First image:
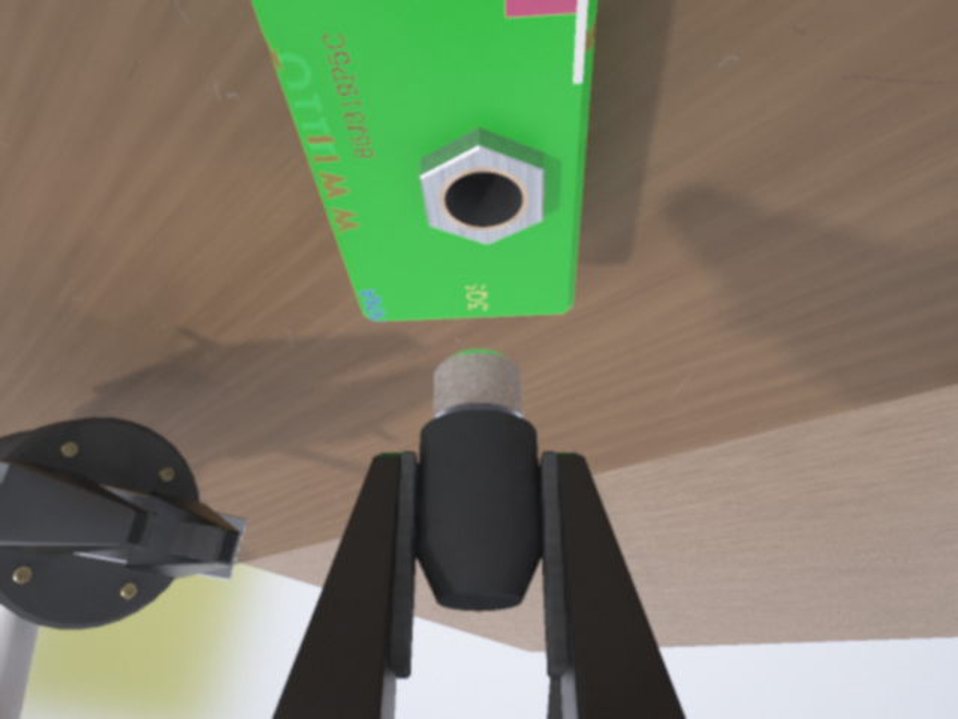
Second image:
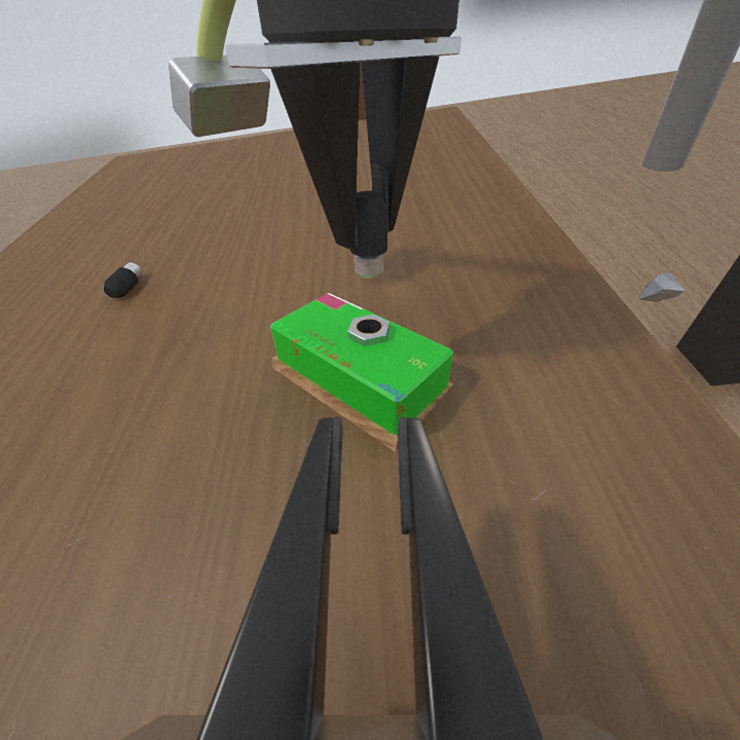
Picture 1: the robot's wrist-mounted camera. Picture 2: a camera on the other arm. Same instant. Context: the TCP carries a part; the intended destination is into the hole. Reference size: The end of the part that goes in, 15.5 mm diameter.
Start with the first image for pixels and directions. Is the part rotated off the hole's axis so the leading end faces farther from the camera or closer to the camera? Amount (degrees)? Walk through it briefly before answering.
Leading end at (478, 364)
30 mm back along its center line: (479, 529)
If it were straight, that would be at (478, 529)
The difference has a component of 0.0 px closer to the camera
At about 2.03 px/mm, that's 0.0 / 2.03 = 0.0 mm
Its back end leans asin(0.0 / 30) = 0° that way
=> 0 deg
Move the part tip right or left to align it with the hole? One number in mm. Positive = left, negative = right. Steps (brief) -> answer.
Leading end at (478, 364), hole at (483, 200)
Gap along the axis ≈ 37.2 mm
Pushed straight in, it lands at (477, 209)
Its miss has a component of 6.1 px left
Scale that way ≈ 4.9 px/mm
Offset = 6.1 / 4.9 = 1.2 mm
=> -1.2
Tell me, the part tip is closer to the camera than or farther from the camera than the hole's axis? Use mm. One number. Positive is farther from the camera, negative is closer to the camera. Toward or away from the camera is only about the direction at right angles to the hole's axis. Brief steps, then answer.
The first image: leading end at (478, 364), hole at (483, 200)
The second image: leading end at (369, 273), hole at (369, 326)
Let g be the gap along the axis, d the offset away from the first image's camera, and s the offset to the right in the first image
s ≈ -1.2 mm
In the first image it looks 28.6 mm out along the axis: 0.72 g + 0.69 d = 28.6
In the second image it looks 28.9 mm out along the axis: 0.82 g - 0.41 d + 0.4 s = 28.9
Solving: g = 37.2 mm, d = 2.7 mm
=> 2.7
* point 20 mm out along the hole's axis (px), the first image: (484, 279)
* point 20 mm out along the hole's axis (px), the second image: (368, 298)
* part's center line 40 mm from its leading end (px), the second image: (367, 197)
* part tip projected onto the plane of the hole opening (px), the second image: (370, 328)
